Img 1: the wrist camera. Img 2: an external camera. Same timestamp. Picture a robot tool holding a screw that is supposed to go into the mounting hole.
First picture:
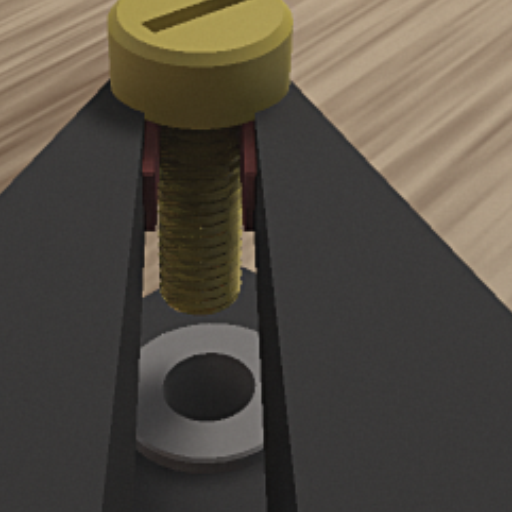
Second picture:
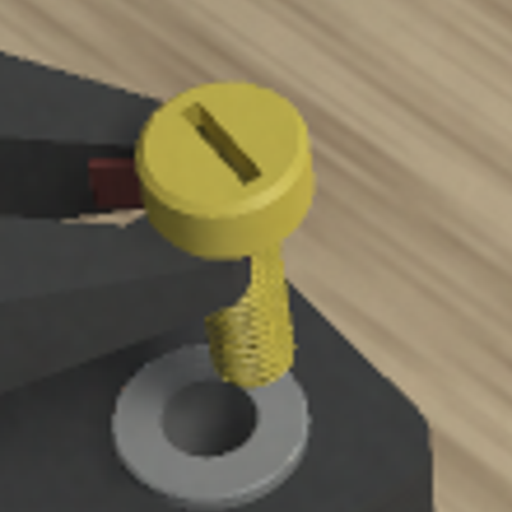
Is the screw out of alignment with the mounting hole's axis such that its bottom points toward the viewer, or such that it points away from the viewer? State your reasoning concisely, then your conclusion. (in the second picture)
Bottom at (253, 355)
30 mm back along its center line: (228, 191)
If it were straight, that would be at (239, 179)
The difference has a component of 10.9 px toward the viewer
At about 6.79 px/mm, that's 10.9 / 6.79 = 1.6 mm
Its upper end leans asin(1.6 / 30) = 3° that way, so its bottom points away from the viewer
Final answer: Away
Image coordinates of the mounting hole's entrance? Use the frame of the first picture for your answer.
(208, 386)
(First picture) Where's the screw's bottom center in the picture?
(200, 289)
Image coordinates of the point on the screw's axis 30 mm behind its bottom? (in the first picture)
(200, 79)
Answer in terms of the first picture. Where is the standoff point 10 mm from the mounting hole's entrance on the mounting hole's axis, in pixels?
(204, 325)
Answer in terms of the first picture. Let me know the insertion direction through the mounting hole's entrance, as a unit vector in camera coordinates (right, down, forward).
[0.06, 0.84, 0.54]
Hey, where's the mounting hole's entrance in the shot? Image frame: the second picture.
(209, 418)
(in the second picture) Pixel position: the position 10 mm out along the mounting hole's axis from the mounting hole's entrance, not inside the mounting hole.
(204, 362)
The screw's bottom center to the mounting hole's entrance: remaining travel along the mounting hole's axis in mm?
10.7 mm
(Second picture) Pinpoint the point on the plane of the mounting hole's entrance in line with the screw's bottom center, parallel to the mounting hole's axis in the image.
(257, 414)
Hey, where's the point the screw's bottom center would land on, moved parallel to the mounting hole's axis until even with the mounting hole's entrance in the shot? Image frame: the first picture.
(204, 353)
